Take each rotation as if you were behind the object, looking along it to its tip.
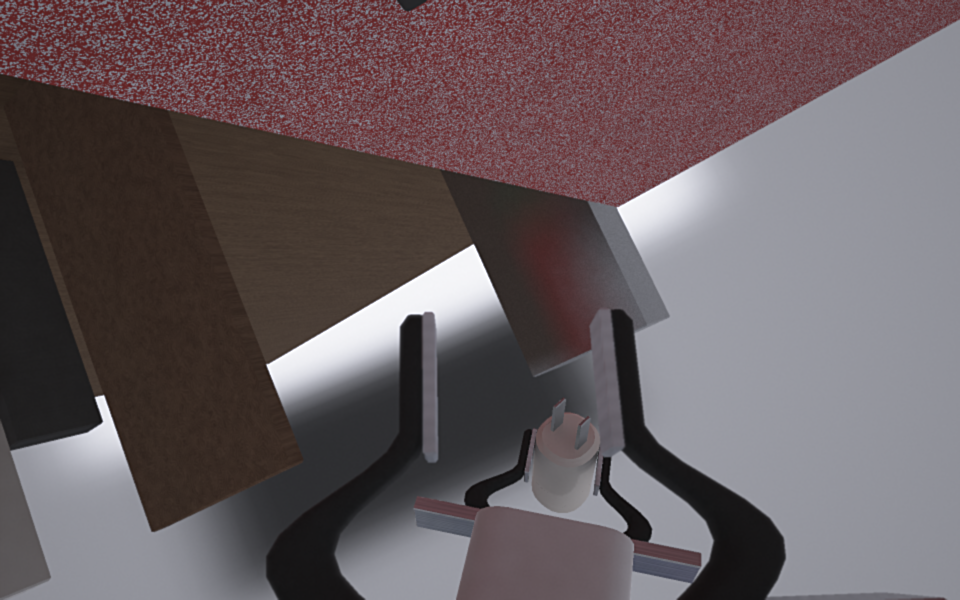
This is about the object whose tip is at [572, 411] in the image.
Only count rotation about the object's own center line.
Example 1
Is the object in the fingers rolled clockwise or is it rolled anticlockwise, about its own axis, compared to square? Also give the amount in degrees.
32° anticlockwise
